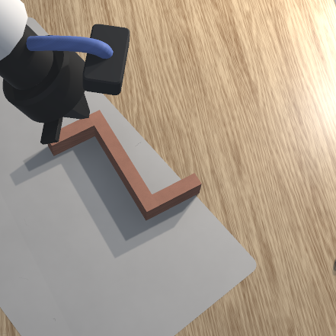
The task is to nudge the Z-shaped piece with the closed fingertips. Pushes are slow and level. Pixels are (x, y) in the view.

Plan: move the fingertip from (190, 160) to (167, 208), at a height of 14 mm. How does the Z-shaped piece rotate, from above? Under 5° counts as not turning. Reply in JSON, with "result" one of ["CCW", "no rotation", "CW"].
{"result": "CW"}
